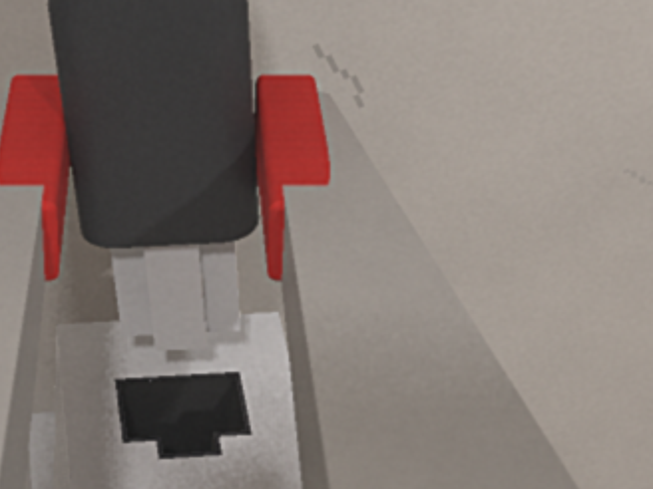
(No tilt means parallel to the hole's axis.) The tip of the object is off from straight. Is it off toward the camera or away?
toward

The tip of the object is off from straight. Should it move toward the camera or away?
away

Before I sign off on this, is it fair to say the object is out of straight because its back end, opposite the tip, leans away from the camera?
Yes

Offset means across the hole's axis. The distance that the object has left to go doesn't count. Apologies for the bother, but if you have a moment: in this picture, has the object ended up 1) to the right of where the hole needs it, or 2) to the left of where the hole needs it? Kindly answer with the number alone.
2

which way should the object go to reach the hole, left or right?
right

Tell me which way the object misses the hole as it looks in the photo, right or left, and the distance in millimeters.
Left, 1 millimeter

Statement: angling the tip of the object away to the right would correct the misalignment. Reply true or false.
false

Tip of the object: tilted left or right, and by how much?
Right by 8°

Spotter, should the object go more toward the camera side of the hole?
Yes

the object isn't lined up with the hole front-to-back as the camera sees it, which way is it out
back, away from the camera

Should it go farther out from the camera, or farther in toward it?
Farther in toward the camera, 6 mm.

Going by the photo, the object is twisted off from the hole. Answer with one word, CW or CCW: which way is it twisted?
CW
